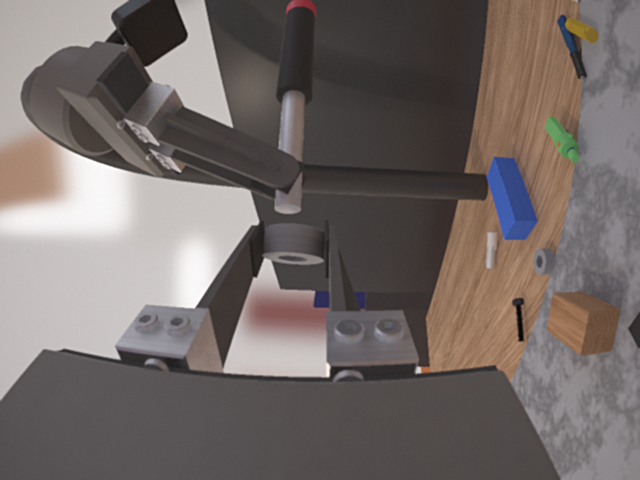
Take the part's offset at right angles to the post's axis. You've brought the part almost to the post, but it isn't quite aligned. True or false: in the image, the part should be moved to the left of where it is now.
True
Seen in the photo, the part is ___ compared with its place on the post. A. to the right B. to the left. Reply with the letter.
A
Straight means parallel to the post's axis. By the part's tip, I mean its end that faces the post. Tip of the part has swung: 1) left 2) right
2
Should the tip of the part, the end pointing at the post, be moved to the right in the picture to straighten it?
No
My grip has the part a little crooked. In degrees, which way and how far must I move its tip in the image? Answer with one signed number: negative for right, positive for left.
3°
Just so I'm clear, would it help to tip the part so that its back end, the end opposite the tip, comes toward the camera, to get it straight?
Yes
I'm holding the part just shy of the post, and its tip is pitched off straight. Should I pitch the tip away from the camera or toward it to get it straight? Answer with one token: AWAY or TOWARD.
AWAY
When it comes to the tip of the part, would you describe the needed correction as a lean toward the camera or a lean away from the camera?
Away
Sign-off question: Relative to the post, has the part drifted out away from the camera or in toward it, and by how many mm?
Out away from the camera, 2.3 mm
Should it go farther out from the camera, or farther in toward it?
Farther in toward the camera, 2.3 mm.
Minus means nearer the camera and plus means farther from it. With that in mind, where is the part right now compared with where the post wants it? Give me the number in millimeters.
+2.3 mm
